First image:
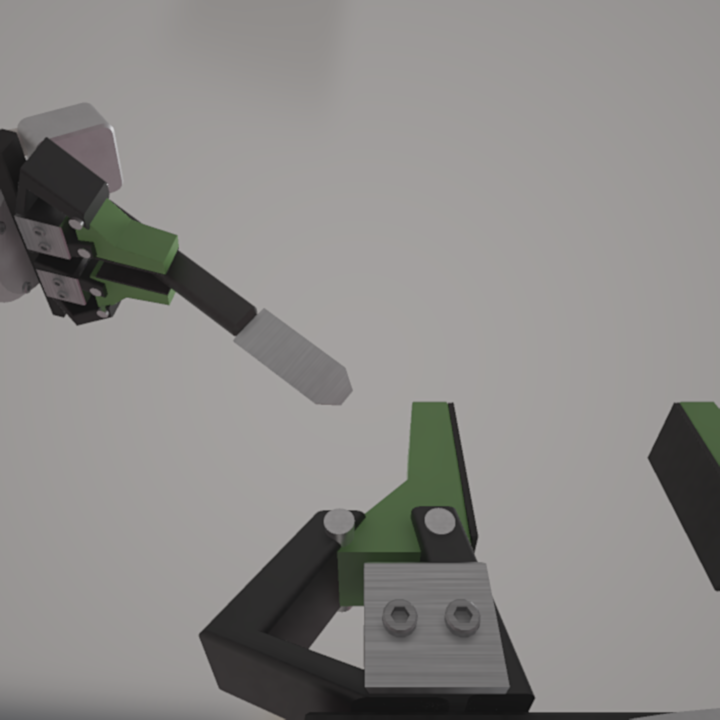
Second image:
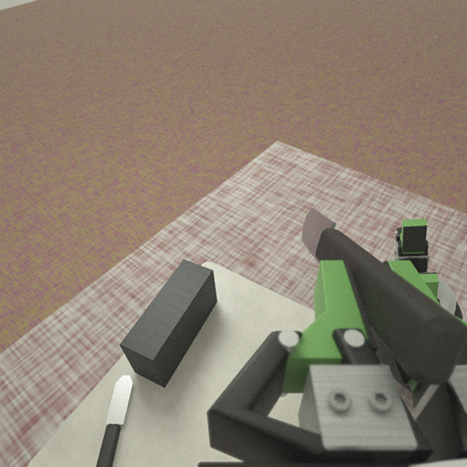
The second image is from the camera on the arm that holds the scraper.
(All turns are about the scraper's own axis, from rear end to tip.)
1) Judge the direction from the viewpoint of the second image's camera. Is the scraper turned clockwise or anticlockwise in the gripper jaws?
clockwise
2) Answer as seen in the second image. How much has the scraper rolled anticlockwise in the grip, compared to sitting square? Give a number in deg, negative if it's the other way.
-14
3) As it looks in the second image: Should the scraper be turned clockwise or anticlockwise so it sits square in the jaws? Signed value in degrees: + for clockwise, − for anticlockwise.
-14
